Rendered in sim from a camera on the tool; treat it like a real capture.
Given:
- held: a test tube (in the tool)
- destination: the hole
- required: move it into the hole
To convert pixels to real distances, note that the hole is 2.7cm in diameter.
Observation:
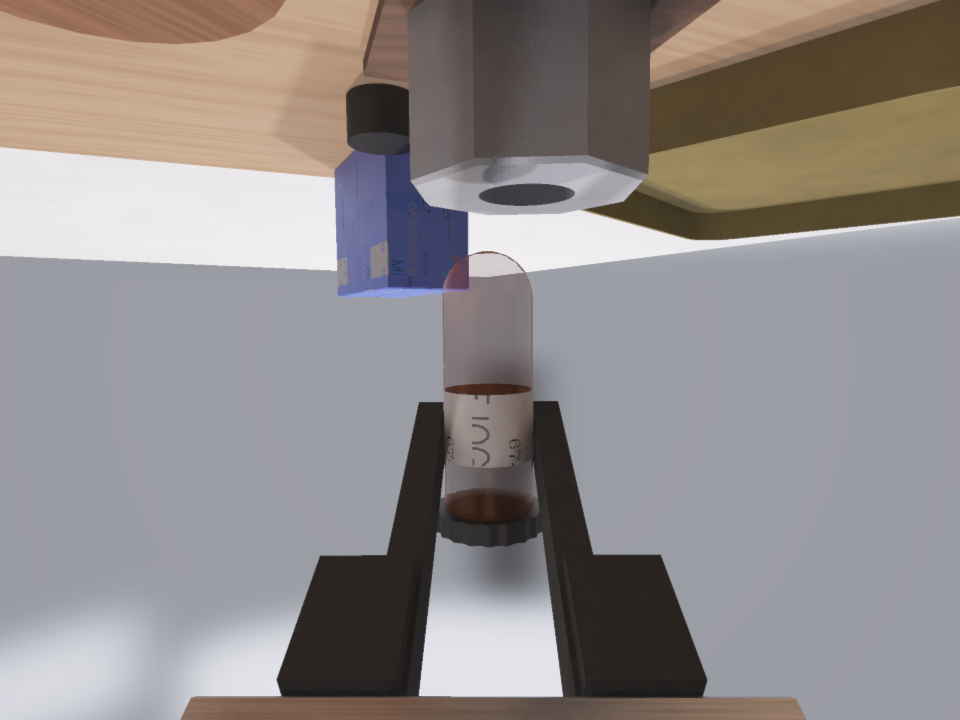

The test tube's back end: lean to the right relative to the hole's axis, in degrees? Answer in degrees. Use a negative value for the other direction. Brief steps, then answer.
Tip at (487, 252)
50 mm back along its center line: (488, 429)
If it were straight, that would be at (488, 429)
The difference has a component of 0.0 px to the left
At about 3.5 px/mm, that's 0.0 / 3.5 = 0.0 mm
Its back end leans asin(0.0 / 50) = 0° that way
Answer: 0
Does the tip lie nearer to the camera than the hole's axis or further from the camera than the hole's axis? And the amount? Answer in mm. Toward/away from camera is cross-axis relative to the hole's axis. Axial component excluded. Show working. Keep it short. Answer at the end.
Tip at (487, 252), hole at (526, 195)
Gap along the axis ≈ 15.9 mm
Pushed straight in, it lands at (486, 193)
Its miss has a component of 2.7 px nearer to the camera
Scale that way ≈ 0.83 px/mm
Offset = 2.7 / 0.83 = 3.3 mm
Answer: Nearer, 3.3 mm
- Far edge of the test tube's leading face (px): (487, 253)
